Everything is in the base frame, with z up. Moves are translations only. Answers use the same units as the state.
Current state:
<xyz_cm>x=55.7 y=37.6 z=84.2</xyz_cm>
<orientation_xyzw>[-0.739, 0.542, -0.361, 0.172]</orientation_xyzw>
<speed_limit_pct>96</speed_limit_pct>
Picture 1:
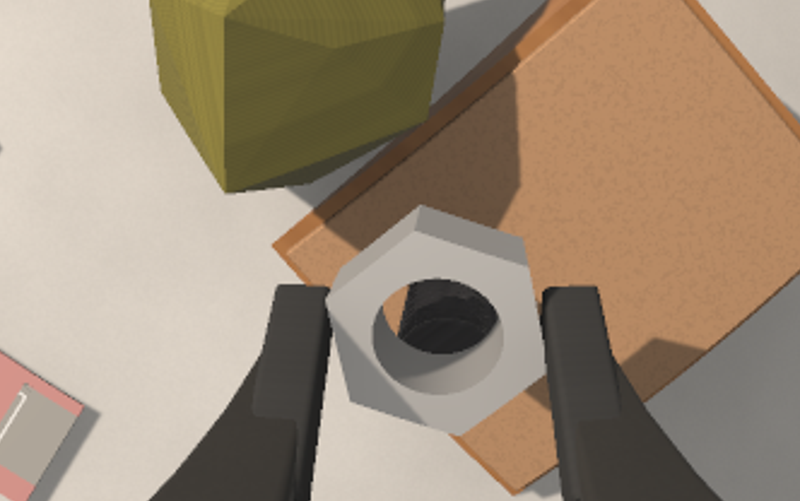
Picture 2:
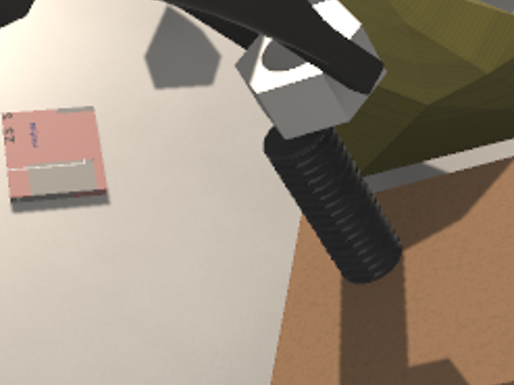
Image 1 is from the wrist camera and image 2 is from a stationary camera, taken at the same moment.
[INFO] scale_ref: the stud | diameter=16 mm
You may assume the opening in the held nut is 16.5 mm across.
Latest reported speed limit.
96%
